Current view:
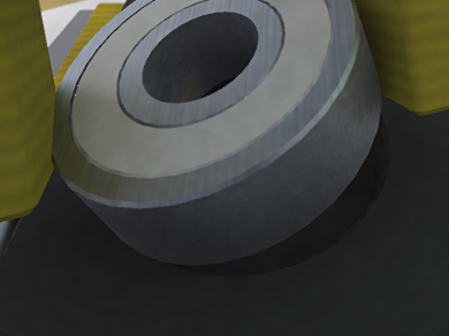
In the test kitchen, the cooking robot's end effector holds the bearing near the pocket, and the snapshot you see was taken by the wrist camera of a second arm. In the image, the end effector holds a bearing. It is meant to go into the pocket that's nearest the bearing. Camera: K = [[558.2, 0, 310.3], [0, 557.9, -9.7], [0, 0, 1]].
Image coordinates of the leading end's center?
(236, 115)
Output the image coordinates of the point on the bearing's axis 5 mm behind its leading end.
(216, 81)
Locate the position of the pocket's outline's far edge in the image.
(238, 53)
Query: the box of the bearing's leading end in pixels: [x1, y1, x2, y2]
[98, 15, 381, 265]
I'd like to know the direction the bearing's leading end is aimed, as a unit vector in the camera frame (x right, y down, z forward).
[0.28, 0.75, 0.59]
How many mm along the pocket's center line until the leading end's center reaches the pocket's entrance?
5.5 mm
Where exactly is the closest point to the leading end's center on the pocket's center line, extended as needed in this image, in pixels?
(243, 99)
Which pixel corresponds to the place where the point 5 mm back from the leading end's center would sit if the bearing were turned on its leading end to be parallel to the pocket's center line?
(232, 76)
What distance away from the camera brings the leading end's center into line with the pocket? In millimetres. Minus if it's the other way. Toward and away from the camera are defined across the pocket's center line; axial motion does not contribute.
2.1
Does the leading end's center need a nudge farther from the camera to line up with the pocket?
yes
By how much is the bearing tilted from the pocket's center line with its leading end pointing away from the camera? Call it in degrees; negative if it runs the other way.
3
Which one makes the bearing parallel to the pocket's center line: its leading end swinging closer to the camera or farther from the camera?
closer
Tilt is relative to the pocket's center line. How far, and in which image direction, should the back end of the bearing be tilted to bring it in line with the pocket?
18° to the right
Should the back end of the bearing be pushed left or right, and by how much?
Right, 18°
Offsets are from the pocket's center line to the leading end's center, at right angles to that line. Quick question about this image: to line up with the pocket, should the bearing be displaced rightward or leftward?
It should be displaced rightward.
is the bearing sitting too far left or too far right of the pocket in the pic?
too far left
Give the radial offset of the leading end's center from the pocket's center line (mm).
2.3 mm
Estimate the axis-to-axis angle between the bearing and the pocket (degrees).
18 degrees
